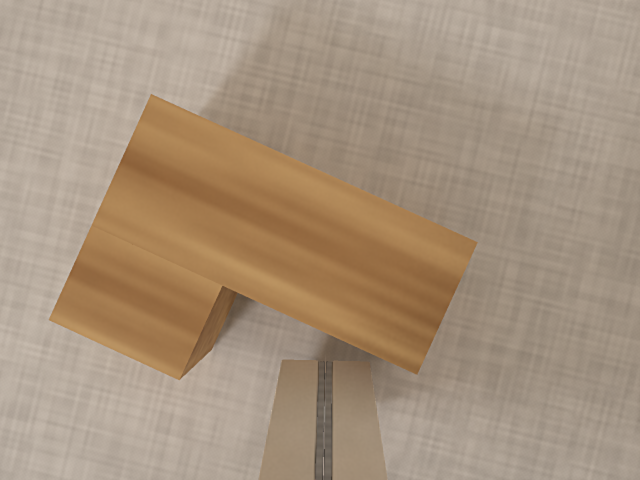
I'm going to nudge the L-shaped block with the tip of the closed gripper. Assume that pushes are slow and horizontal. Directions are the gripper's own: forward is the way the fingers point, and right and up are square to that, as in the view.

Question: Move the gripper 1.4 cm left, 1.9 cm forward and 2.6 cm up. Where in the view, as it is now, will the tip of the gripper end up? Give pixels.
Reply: (267, 253)

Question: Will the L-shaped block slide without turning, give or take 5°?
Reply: No
